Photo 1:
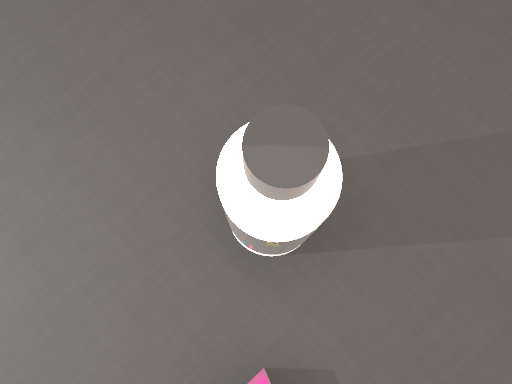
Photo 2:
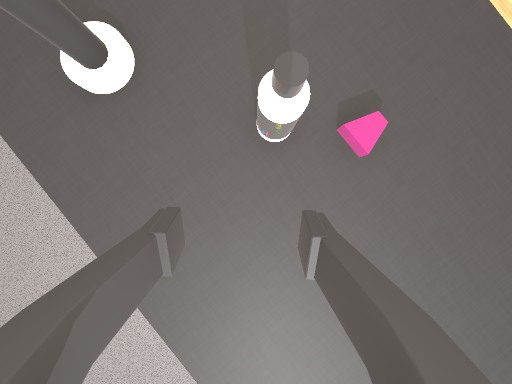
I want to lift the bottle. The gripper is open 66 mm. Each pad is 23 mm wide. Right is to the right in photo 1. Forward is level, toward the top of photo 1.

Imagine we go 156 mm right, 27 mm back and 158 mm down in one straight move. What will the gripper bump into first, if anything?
The bottle
